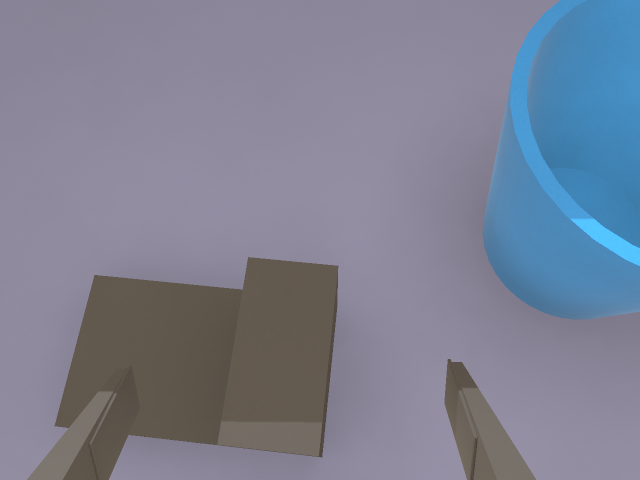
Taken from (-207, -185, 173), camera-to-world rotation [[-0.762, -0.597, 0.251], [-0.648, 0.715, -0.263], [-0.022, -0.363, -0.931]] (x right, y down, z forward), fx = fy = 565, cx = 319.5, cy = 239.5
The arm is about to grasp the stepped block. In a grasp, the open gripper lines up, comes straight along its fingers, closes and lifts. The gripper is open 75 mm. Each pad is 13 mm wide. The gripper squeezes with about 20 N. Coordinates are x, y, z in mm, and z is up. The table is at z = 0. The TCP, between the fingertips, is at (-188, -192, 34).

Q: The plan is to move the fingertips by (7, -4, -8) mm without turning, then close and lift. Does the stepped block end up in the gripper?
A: Yes.
